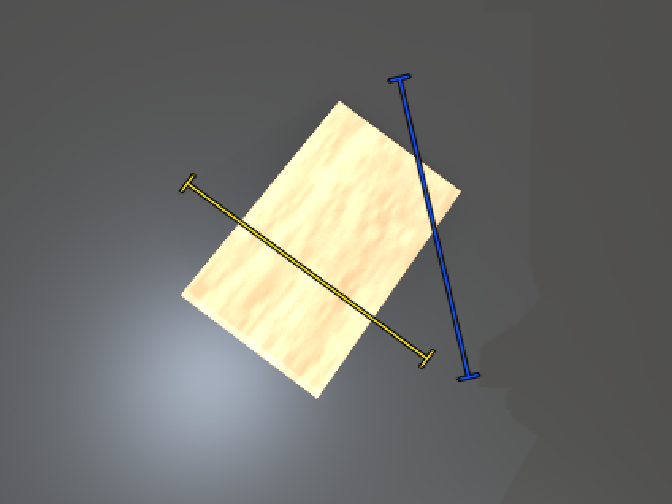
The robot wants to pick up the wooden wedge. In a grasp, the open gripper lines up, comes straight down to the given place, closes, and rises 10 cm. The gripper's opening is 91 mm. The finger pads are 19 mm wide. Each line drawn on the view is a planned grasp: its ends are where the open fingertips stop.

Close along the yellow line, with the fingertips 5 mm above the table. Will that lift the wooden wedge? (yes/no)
yes
